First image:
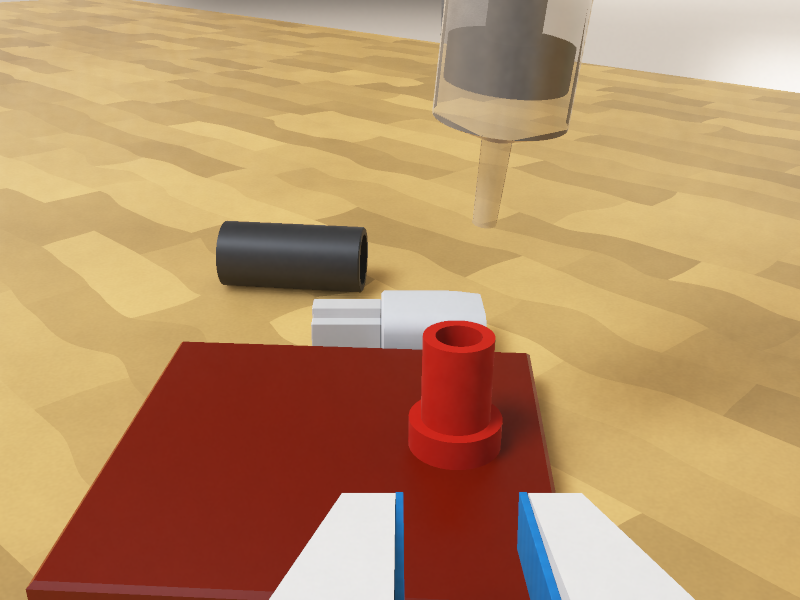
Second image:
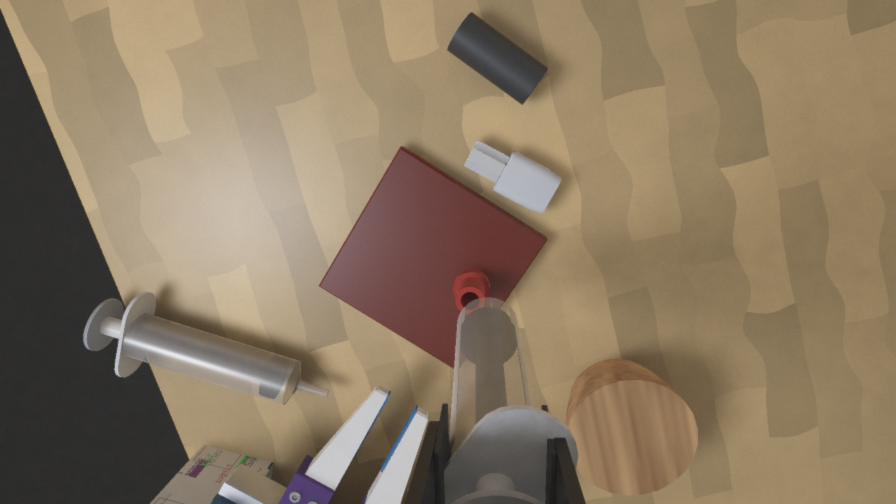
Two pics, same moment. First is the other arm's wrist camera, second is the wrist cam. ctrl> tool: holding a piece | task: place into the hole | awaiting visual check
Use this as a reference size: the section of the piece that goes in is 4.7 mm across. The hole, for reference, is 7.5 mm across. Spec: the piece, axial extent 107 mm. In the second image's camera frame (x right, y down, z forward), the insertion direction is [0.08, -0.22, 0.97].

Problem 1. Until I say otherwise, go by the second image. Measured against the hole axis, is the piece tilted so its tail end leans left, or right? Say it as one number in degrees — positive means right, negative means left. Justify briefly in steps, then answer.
Leading end at x=486, y=304
50 mm back along its center line: x=490, y=379
If it were straight, that would be at x=484, y=361
The difference has a component of 7.2 px right
At about 3.66 px/mm, that's 7.2 / 3.66 = 2.0 mm
Its tail end leans asin(2.0 / 50) = 2° that way, so its leading end points left
Answer: 2
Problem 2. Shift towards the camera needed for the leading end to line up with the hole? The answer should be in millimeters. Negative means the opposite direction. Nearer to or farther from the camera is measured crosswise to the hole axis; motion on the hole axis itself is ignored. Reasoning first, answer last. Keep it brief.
The second image: leading end at x=486, y=304, hole at x=470, y=301
The first image: leading end at x=484, y=223, hole at x=459, y=335
Let g be the gap along the axis, d the offset away from the second image's camera, and s the offset to the right in the second image
s ≈ 6.3 mm
In the second image it looks 0.4 mm out along the axis: 0.31 g + 0.95 d - 0.04 s = 0.4
In the first image it looks 17.8 mm out along the axis: 0.89 g - 0.39 d + 0.22 s = 17.8
Solving: g = 16.4 mm, d = -4.7 mm
Answer: -4.7
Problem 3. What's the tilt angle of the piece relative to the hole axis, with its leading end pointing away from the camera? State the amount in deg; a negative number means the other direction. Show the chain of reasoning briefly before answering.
Leading end at x=486, y=304
50 mm back along its center line: x=490, y=379
If it were straight, that would be at x=484, y=361
The difference has a component of 17.7 px away from the camera
At about 3.38 px/mm, that's 17.7 / 3.38 = 5.2 mm
Its tail end leans asin(5.2 / 50) = 6° that way, so its leading end points towards the camera
Answer: -6
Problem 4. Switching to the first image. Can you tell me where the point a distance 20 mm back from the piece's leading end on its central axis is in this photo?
x=503, y=98
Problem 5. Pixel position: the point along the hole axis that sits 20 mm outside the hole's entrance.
x=464, y=215
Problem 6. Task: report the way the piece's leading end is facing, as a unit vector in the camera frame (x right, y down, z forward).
[-0.09, 0.87, 0.48]
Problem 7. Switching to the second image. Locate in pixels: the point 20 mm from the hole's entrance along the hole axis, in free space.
x=467, y=318
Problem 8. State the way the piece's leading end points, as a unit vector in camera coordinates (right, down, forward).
[0.05, -0.32, 0.94]
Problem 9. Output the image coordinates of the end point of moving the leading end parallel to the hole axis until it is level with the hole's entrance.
x=487, y=291
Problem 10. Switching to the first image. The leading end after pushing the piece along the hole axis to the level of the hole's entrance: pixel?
x=479, y=317
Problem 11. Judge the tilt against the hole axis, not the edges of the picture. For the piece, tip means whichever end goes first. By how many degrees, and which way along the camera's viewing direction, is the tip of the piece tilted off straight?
4° away from the camera
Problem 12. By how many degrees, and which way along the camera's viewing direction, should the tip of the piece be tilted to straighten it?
4° toward the camera
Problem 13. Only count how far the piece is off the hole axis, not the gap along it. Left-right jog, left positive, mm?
3.1 mm
